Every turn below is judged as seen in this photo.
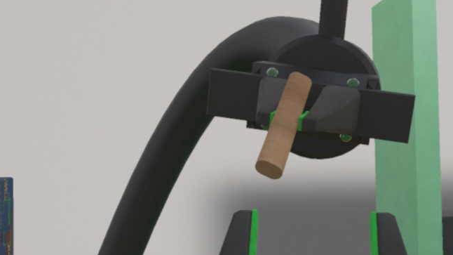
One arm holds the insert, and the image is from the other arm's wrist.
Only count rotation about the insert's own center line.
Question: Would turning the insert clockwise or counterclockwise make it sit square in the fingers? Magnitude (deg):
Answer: Counterclockwise, 23 degrees
